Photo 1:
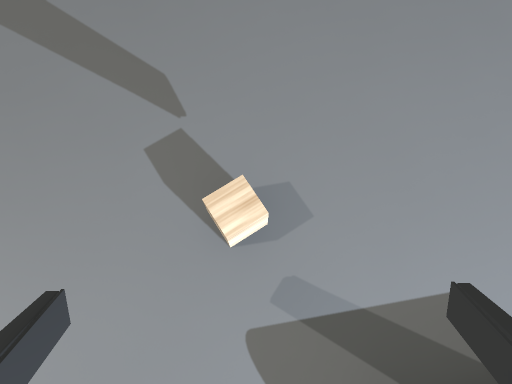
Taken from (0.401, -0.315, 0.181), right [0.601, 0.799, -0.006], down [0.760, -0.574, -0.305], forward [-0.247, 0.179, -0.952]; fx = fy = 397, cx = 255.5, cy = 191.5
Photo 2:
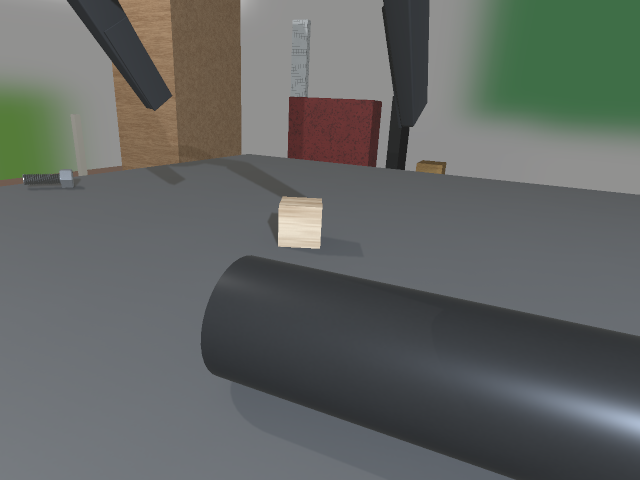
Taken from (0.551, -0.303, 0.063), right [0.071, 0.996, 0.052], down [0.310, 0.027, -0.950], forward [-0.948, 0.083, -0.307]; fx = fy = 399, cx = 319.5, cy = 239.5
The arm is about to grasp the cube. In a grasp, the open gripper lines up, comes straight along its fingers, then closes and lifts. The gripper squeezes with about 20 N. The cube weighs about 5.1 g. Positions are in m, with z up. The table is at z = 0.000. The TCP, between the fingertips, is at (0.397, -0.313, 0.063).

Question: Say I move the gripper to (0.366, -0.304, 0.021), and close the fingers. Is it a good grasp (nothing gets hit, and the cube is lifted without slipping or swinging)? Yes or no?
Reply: No

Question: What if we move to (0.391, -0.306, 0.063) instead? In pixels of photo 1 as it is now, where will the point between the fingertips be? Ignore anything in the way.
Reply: (264, 270)

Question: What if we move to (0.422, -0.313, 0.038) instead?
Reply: (303, 367)

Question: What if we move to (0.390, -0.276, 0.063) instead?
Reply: (340, 209)

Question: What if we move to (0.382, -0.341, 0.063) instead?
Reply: (144, 320)
